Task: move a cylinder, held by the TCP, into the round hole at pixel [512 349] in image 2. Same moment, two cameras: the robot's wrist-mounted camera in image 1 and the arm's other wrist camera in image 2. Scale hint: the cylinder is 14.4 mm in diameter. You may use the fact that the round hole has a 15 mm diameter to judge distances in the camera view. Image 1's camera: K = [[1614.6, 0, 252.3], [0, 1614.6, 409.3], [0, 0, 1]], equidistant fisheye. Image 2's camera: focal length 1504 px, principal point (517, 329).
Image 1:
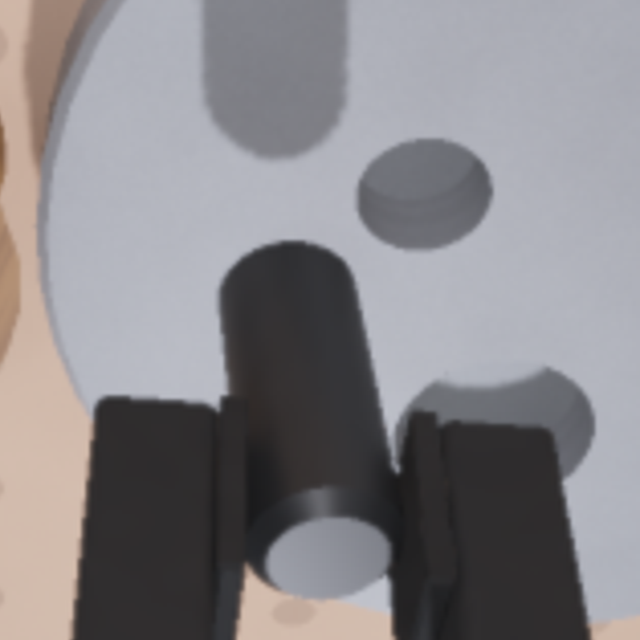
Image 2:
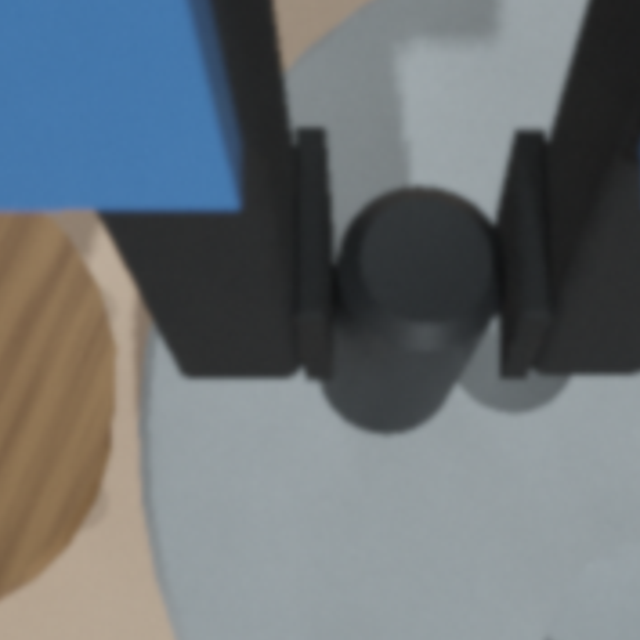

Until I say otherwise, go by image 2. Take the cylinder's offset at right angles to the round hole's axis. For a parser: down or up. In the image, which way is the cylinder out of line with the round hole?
down
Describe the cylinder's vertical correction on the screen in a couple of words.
Move it up
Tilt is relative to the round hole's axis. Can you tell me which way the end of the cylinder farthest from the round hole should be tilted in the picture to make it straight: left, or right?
Left
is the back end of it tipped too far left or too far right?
right
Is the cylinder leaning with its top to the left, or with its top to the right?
Top to the right
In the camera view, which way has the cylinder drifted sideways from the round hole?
To the left
